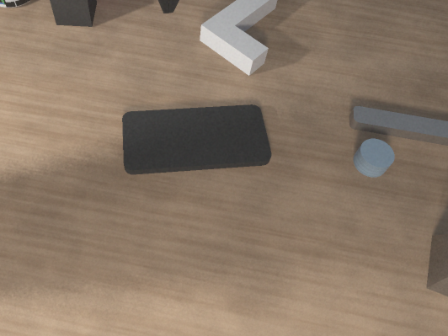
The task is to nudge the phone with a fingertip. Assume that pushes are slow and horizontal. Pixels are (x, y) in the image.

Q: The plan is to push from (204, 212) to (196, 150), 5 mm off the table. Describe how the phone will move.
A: It slides along with almost no turn.

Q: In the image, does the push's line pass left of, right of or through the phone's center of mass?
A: Through it

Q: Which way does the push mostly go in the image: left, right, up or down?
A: up
